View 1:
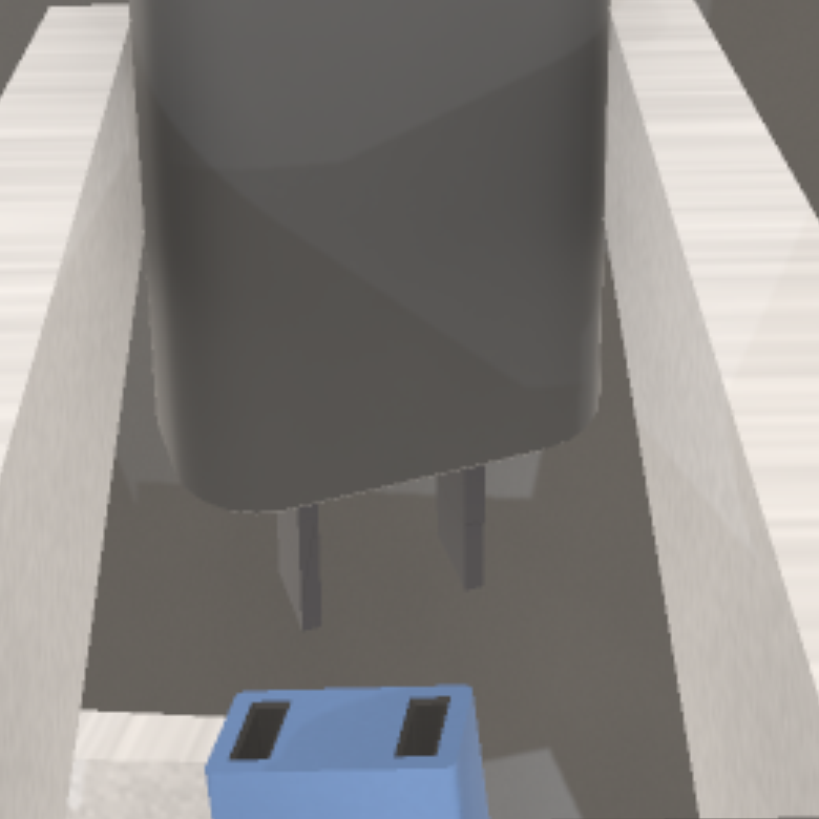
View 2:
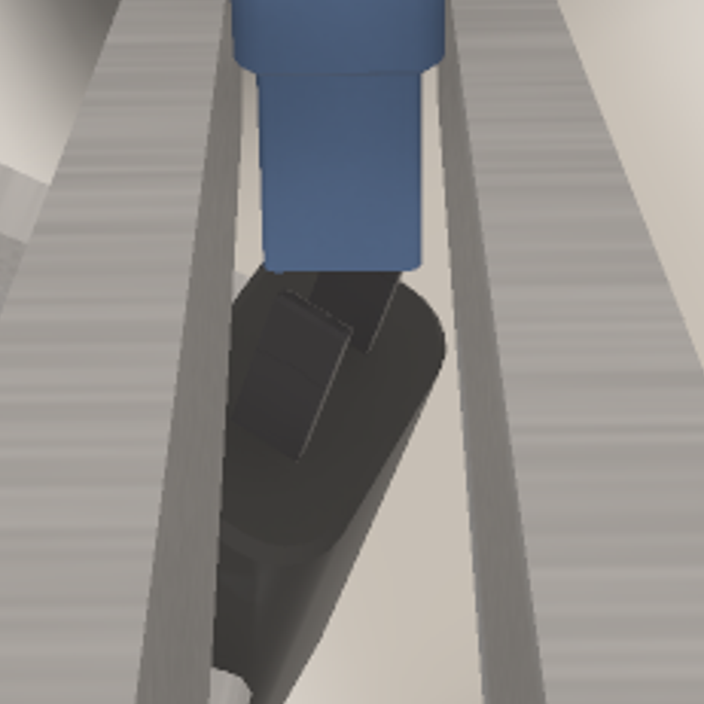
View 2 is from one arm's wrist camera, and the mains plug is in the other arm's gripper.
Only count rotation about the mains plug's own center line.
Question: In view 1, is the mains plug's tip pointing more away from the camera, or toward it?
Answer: away
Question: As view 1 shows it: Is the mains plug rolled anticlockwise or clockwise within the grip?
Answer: anticlockwise
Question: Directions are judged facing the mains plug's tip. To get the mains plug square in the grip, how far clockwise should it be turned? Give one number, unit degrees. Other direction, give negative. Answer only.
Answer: -18
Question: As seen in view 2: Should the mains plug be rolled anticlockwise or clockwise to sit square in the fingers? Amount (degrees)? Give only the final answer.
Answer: 18 deg anticlockwise
